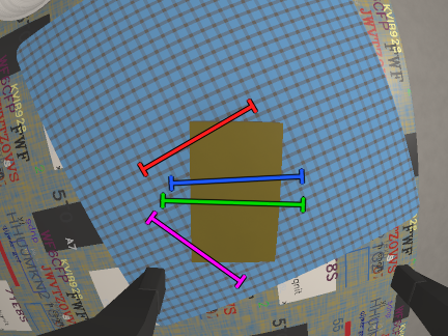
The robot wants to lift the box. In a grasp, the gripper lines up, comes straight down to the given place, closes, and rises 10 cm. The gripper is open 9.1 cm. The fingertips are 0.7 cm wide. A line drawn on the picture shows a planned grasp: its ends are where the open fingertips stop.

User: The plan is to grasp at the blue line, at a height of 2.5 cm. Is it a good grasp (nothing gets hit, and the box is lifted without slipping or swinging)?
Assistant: Yes.
